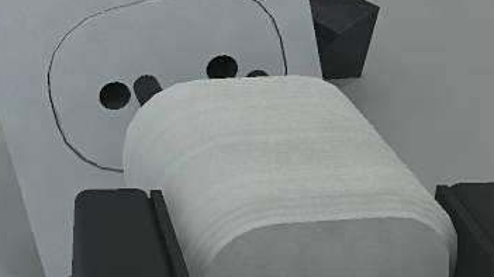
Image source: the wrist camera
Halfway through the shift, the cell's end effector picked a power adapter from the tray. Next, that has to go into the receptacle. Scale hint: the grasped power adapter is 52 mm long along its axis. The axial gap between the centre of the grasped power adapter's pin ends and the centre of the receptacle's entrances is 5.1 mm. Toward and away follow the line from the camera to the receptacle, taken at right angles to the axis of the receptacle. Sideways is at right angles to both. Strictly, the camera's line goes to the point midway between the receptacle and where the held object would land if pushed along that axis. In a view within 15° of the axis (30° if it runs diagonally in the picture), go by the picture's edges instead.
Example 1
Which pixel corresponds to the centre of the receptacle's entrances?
(168, 82)
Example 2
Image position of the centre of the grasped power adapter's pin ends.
(200, 82)
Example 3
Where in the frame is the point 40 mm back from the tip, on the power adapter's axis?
(290, 228)
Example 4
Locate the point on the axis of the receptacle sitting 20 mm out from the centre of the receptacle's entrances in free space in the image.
(194, 147)
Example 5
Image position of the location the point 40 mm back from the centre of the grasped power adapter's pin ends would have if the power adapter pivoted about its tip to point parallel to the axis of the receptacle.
(270, 234)
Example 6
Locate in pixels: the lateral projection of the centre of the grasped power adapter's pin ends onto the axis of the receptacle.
(174, 97)
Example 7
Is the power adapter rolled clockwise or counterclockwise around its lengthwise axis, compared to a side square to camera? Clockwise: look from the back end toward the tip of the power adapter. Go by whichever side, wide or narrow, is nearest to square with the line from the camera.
clockwise
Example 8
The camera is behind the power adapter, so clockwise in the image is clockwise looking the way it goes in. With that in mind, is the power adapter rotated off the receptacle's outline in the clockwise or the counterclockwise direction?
It's rotated off in the clockwise direction.
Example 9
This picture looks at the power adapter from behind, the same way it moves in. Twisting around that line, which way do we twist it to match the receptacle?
Counterclockwise.
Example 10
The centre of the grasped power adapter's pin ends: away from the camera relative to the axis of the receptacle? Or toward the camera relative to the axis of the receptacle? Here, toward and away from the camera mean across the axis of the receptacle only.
toward
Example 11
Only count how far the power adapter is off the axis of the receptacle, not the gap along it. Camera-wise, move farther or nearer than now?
Farther
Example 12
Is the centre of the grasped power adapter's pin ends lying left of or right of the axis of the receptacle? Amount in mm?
right, 5.0 mm
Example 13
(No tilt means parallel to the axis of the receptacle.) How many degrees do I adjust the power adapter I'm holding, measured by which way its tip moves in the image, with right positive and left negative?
4°
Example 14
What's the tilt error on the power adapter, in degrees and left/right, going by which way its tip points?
4° left
